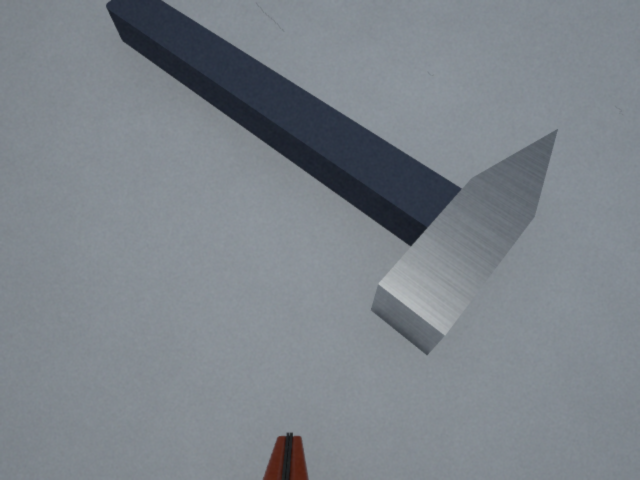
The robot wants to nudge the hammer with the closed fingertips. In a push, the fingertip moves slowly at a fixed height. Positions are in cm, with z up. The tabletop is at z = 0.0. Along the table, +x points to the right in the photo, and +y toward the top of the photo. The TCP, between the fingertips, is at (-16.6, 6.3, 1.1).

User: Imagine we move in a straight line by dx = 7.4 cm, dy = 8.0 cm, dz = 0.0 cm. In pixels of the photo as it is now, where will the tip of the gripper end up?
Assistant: (494, 211)

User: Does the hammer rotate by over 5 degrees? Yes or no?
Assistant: Yes

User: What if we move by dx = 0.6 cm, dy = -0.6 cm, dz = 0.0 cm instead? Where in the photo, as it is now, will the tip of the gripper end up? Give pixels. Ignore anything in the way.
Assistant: (311, 471)
